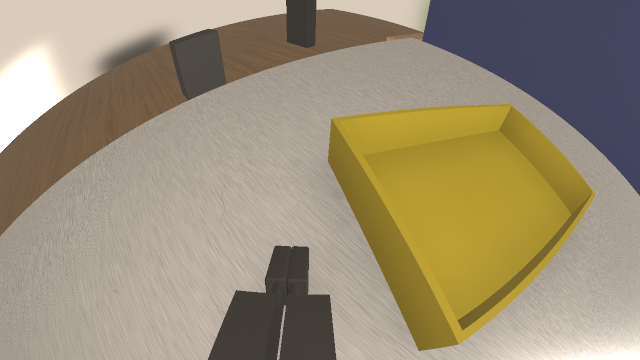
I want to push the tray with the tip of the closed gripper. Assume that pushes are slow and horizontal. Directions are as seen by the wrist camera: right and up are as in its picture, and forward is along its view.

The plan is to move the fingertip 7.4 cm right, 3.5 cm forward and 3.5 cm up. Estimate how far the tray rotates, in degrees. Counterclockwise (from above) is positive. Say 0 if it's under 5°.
-6
